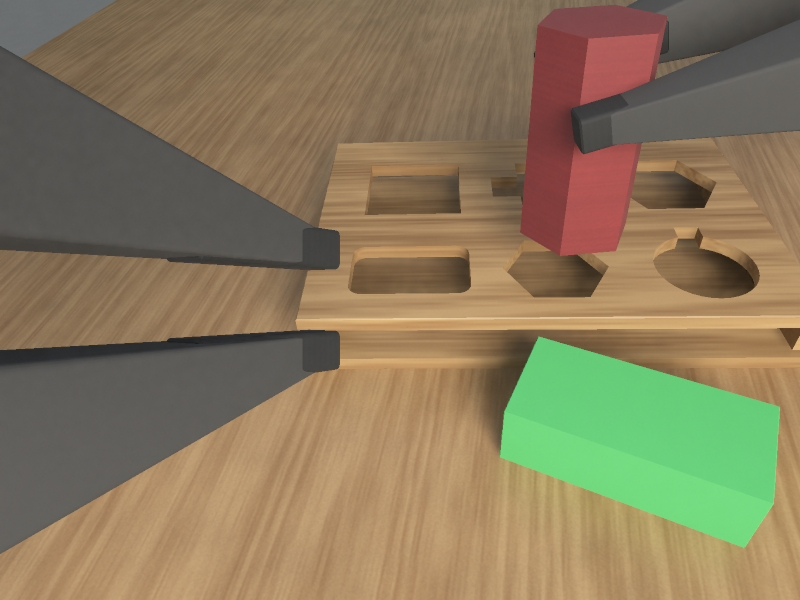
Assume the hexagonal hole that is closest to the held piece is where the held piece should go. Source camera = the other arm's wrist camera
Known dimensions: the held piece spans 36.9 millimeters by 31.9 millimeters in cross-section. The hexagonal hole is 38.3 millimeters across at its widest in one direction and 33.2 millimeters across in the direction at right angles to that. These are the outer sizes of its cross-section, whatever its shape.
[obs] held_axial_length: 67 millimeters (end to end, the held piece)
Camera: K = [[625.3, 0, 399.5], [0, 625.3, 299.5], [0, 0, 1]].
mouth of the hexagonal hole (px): (555,267)
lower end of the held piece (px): (573,228)
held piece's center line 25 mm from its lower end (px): (582,160)
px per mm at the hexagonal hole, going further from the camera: 1.7
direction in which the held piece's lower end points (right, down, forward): [0.05, 0.79, 0.61]
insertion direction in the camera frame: [0.05, 0.74, 0.67]
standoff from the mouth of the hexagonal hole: 17.8 mm
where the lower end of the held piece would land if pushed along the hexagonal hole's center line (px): (566,268)
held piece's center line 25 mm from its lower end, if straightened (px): (583,163)
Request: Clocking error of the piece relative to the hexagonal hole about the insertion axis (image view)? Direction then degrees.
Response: CCW 7 deg
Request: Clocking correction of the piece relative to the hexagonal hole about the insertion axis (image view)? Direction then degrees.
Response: CW 7 deg
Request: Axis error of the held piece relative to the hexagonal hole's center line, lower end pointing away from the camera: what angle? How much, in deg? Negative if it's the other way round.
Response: -4
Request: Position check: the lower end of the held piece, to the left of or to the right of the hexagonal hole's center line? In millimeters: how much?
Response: 3.9 mm right
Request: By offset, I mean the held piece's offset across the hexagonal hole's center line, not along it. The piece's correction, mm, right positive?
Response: -3.9 mm
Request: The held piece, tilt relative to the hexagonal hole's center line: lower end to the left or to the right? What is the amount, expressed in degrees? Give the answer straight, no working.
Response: 1° right
